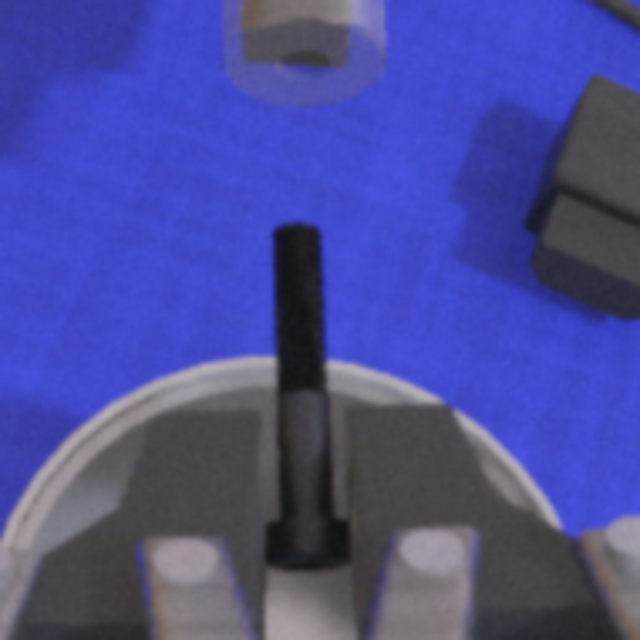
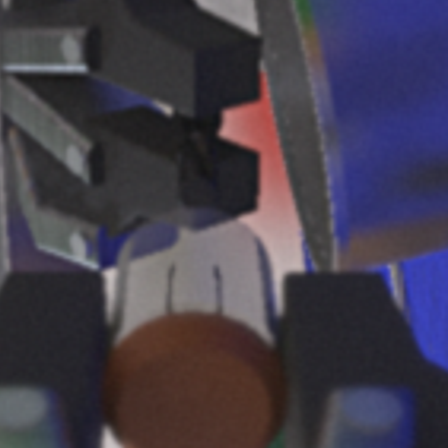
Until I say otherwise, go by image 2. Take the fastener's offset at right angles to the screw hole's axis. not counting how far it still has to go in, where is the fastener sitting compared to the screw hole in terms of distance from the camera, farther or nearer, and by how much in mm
nearer, 1.4 mm
